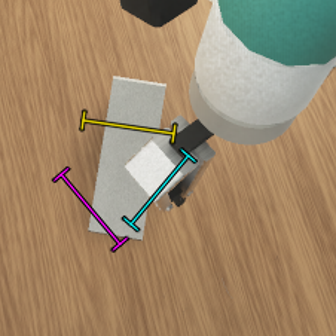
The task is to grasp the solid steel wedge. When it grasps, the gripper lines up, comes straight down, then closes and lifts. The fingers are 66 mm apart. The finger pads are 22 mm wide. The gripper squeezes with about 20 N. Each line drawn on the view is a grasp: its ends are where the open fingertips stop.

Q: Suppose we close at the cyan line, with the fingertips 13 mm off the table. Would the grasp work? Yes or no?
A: No
